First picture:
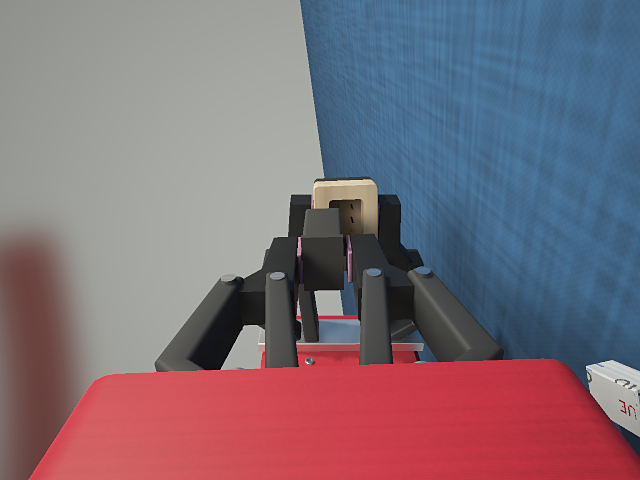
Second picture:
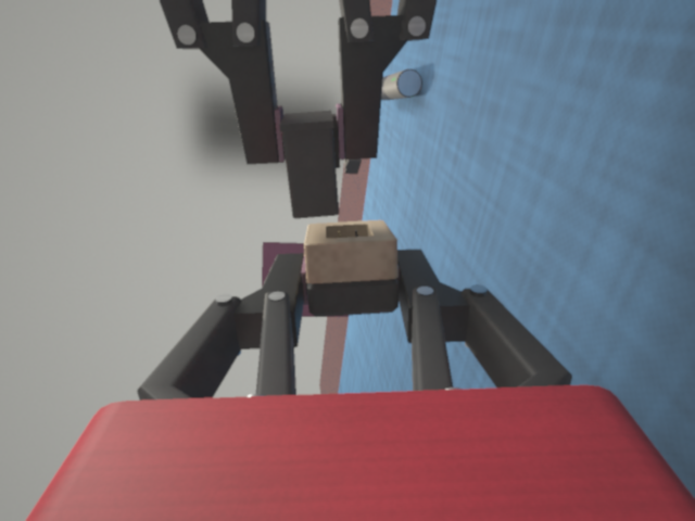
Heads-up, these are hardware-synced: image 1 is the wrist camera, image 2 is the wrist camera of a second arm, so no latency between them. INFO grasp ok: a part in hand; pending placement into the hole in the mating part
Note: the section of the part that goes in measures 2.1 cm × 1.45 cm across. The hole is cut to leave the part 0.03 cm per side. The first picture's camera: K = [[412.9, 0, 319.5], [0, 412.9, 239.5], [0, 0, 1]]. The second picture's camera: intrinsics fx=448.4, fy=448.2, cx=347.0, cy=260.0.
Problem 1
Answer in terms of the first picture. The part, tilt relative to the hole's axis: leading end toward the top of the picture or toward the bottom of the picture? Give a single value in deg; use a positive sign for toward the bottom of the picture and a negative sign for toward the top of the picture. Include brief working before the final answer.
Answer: Leading end at (323, 230)
20 mm back along its center line: (323, 253)
If it were straight, that would be at (324, 244)
The difference has a component of 9.3 px toward the bottom of the picture
At about 2.5 px/mm, that's 9.3 / 2.5 = 3.7 mm
Its tail end leans asin(3.7 / 20) = 11° that way, so its leading end points toward the top of the picture
Final answer: -11
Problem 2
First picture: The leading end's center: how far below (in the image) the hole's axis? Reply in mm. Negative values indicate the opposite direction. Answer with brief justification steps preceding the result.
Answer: Leading end at (323, 230), hole at (346, 223)
Gap along the axis ≈ 8.7 mm
Pushed straight in, it lands at (323, 225)
Its miss has a component of 2.2 px toward the bottom of the picture
Scale that way ≈ 2.18 px/mm
Offset = 2.2 / 2.18 = 1.0 mm
Final answer: 1.0
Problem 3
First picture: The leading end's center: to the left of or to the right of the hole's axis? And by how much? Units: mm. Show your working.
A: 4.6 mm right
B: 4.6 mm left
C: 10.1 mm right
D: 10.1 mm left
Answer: Leading end at (323, 230), hole at (346, 223)
Gap along the axis ≈ 8.7 mm
Pushed straight in, it lands at (323, 225)
Its miss has a component of 22.7 px to the left
Scale that way ≈ 2.25 px/mm
Offset = 22.7 / 2.25 = 10.1 mm
Final answer: D
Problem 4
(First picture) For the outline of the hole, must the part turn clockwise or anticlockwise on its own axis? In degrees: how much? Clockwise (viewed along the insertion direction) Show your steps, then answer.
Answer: Across its leading end, its midline runs from (306, 231) to (340, 230)
Matched to the hole, that would run from (306, 231) to (340, 230)
So it's rolled about 0°
Final answer: 0 degrees
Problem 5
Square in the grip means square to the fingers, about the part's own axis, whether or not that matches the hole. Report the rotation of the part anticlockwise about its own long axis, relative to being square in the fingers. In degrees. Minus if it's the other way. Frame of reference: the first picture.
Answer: 0
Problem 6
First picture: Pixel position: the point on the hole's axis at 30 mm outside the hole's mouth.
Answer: (351, 243)
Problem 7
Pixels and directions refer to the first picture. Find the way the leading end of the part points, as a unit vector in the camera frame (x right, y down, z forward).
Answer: [0.02, -0.46, 0.89]
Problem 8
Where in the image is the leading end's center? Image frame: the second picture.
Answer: (316, 206)
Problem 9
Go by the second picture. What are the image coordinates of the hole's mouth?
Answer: (348, 230)
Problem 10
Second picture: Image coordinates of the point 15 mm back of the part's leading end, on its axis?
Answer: (311, 160)
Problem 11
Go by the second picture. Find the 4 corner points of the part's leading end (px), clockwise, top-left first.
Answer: (295, 198), (337, 195), (339, 215), (292, 219)
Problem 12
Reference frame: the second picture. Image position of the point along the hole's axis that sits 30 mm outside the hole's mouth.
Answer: (344, 137)
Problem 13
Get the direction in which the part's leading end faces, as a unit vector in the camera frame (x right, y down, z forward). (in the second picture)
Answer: [0.06, 0.90, 0.43]
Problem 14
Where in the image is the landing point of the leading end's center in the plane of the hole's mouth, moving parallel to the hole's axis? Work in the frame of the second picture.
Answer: (317, 232)
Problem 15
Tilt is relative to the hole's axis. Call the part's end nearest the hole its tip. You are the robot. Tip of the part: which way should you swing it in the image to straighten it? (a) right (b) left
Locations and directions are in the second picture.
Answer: b
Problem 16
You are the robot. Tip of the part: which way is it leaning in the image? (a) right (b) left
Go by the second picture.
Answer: a
